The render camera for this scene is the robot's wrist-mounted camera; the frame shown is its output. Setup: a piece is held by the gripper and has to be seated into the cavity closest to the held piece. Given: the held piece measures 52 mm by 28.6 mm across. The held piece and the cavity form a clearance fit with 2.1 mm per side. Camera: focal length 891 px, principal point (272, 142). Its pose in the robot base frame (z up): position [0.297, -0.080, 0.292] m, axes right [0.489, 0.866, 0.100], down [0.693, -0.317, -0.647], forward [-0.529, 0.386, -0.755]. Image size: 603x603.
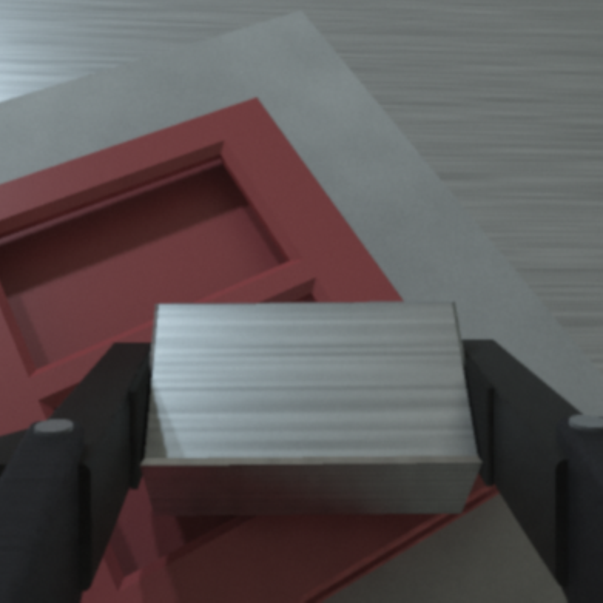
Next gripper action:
Tilt the piece's top 6 degrees right, pivoting on its lower end. Roll it 29 degrees counterclockwise, as seen from its top. Move the piece 14.3 mm left and 1.8 mm to the far side. Then slide it straight in.

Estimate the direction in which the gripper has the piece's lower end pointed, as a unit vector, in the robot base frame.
[0.08, 0.07, -0.99]

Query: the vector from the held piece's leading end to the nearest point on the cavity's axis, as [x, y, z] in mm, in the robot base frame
[-10.9, -9.5, 0.0]

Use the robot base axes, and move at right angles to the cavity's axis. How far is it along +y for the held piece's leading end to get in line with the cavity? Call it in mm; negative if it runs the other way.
-9.5

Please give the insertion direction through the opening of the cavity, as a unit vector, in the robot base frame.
[0.00, 0.00, -1.00]

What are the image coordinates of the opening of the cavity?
(229, 414)

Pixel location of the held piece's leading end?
(304, 435)

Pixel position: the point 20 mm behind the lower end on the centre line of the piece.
(307, 383)

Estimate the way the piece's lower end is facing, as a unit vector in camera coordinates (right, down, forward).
[0.00, 0.67, 0.74]

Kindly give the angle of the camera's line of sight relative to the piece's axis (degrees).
24 degrees

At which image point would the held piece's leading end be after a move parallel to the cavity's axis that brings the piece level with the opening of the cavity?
(302, 442)

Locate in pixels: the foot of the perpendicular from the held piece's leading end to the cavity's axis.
(230, 407)
